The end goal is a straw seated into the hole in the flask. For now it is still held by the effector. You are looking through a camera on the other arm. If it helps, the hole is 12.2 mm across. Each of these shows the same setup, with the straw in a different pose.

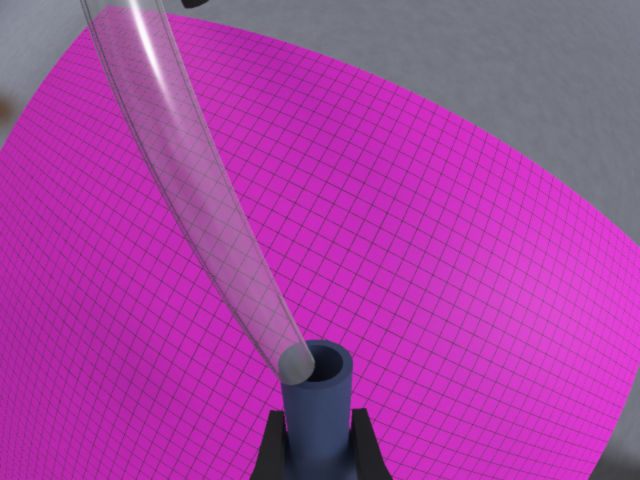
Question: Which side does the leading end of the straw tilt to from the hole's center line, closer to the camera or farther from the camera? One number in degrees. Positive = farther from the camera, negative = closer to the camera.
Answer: 14
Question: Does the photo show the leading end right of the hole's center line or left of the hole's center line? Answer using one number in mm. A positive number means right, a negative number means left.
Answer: -5
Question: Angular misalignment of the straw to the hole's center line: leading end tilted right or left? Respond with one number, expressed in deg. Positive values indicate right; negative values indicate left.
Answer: 14
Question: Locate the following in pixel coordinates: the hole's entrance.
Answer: (315, 362)

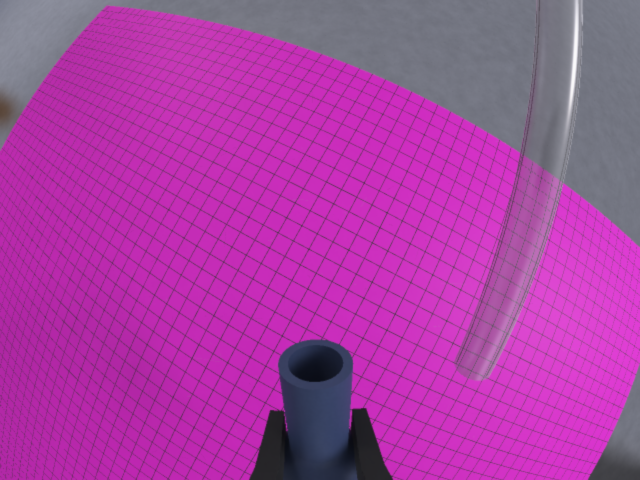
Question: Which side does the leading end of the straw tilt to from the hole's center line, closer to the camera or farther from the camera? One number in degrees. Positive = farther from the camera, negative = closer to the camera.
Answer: -2
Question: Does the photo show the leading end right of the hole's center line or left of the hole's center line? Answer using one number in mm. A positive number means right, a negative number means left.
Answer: 34
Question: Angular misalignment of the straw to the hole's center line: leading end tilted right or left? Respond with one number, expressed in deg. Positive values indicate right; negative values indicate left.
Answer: -7
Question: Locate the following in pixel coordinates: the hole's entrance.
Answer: (315, 362)

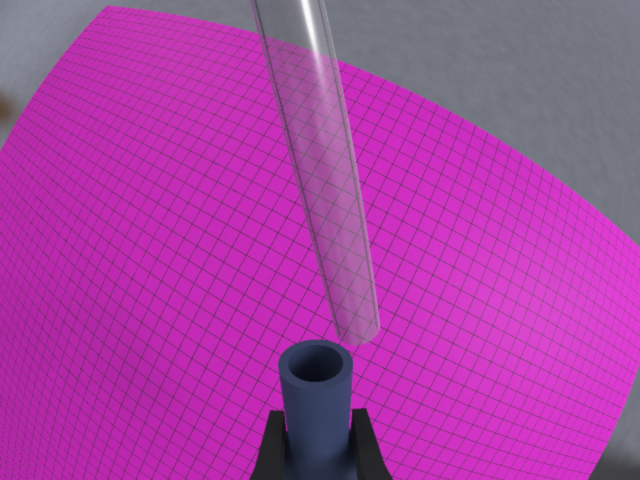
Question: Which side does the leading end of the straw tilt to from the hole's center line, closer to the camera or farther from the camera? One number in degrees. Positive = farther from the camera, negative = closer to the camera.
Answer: 11
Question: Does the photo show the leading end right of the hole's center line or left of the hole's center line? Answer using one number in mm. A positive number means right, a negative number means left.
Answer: 9
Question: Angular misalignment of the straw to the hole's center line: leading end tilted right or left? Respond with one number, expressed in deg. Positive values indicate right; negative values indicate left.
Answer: 10
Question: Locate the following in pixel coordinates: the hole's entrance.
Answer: (315, 362)

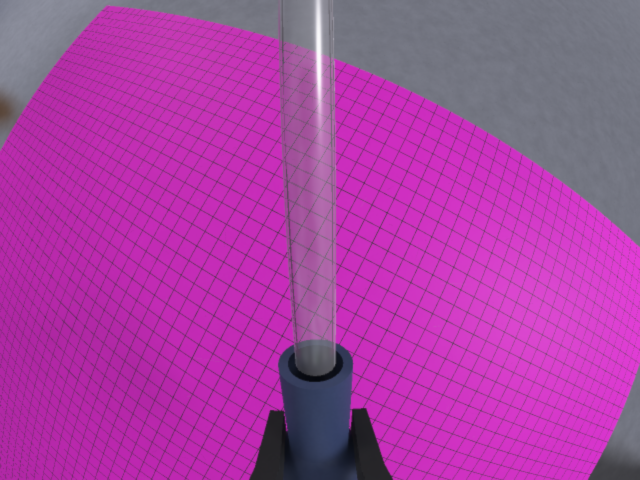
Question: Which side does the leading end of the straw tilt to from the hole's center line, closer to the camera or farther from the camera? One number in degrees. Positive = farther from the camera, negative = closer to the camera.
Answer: 0
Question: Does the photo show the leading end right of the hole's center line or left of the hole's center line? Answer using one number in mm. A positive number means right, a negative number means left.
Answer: 0
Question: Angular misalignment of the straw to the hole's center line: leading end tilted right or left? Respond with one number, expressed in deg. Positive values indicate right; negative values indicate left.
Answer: 0
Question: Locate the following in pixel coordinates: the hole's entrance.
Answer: (315, 362)

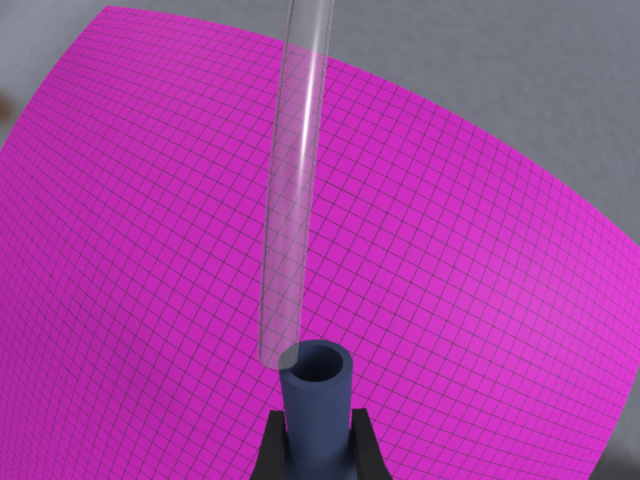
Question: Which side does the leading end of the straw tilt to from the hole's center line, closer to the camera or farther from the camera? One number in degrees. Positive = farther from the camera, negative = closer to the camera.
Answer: -10
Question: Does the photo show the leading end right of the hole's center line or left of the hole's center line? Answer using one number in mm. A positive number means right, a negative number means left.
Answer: -8
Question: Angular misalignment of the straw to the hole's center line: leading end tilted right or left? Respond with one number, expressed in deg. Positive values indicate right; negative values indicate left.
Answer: -8
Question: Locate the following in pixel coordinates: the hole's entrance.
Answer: (315, 362)

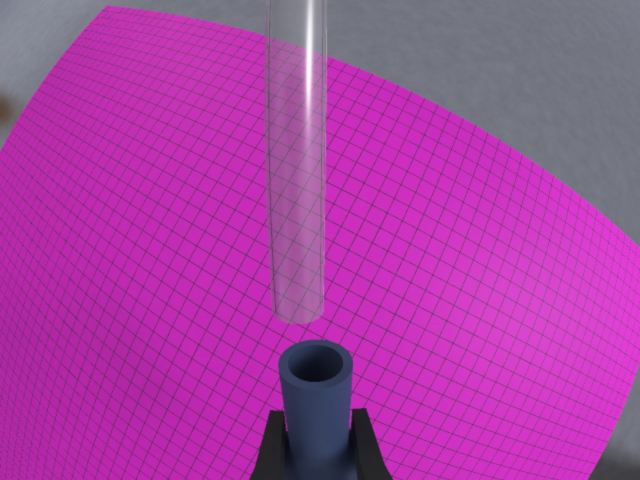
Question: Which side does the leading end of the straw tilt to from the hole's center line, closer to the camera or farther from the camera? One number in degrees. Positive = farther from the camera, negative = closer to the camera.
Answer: -1
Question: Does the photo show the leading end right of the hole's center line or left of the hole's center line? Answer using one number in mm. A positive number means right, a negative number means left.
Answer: -3
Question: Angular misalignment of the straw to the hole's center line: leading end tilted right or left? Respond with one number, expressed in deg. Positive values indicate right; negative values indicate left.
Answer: -2
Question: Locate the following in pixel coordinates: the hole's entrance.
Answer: (315, 362)

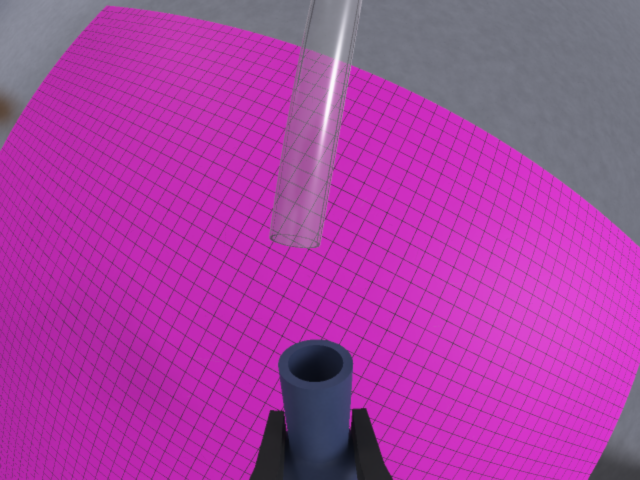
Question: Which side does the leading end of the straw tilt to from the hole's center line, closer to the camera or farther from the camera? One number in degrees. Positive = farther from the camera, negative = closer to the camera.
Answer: -8
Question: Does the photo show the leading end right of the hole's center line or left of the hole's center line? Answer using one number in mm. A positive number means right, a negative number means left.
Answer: -3
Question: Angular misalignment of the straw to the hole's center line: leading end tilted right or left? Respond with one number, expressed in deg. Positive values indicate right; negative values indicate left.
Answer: -11
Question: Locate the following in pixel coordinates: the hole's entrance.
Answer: (315, 362)

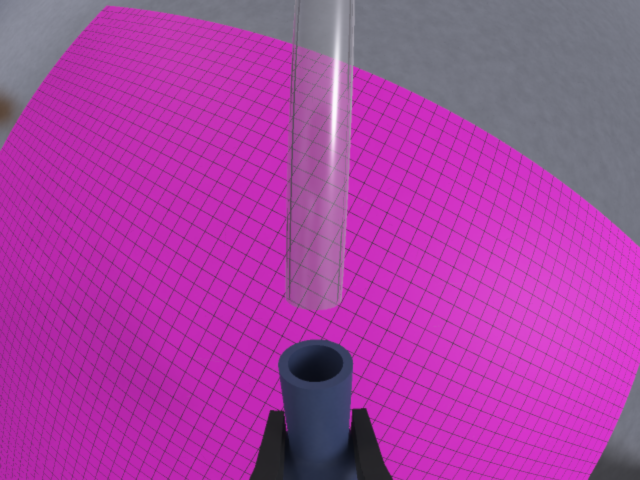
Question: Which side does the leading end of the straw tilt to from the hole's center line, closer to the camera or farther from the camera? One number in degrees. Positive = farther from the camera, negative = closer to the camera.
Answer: -7
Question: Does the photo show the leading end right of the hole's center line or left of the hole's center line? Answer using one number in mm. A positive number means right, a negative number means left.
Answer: 0
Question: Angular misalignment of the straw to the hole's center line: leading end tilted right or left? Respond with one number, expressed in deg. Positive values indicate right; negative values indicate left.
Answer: -3
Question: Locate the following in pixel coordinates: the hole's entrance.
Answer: (315, 362)
